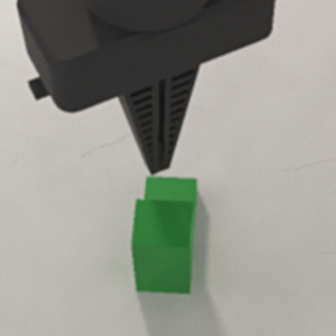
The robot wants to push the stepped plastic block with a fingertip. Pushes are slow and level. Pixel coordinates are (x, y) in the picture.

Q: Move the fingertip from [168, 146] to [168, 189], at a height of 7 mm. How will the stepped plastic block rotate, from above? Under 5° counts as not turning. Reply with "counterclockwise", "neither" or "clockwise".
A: neither
